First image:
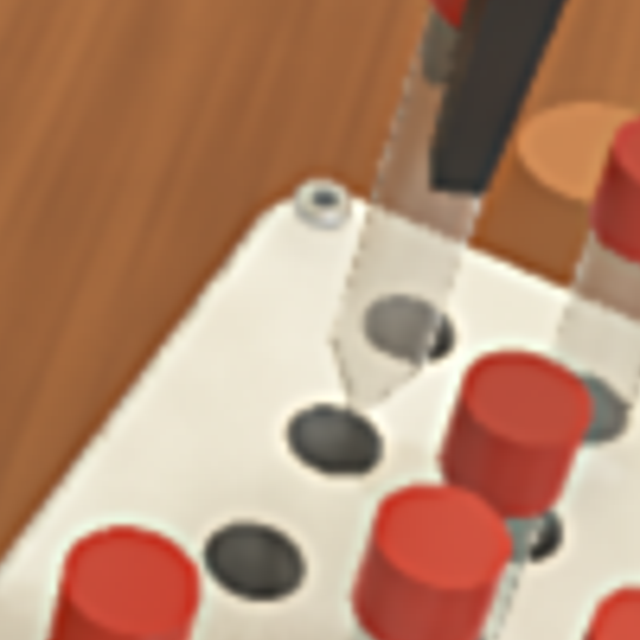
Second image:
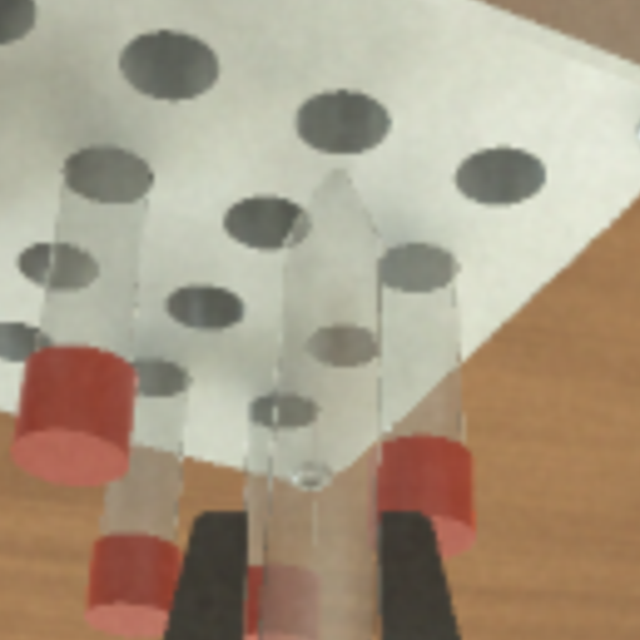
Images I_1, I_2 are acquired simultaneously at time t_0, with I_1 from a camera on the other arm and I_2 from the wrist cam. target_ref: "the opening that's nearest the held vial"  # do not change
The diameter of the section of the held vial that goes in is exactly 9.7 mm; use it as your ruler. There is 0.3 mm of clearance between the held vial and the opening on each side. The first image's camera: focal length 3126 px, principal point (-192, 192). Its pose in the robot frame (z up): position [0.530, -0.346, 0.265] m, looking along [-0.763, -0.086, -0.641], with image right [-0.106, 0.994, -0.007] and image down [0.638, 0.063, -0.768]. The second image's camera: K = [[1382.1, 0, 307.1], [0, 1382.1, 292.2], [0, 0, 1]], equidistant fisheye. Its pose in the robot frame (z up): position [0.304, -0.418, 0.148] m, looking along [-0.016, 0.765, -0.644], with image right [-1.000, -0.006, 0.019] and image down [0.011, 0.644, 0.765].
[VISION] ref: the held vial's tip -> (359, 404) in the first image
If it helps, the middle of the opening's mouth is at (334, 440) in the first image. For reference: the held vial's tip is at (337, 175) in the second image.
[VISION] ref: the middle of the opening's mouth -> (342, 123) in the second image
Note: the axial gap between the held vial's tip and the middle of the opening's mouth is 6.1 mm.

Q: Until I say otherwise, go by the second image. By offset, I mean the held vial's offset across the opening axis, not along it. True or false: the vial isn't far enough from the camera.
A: False
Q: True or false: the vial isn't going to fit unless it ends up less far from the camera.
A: True
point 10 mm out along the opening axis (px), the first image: (354, 372)
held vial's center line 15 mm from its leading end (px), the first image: (393, 301)
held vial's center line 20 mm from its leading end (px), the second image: (330, 340)
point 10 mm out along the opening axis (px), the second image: (341, 197)
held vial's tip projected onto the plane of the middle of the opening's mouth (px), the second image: (338, 131)
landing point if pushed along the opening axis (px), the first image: (347, 445)
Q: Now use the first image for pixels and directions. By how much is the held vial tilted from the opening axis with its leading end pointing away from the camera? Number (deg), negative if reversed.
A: 1
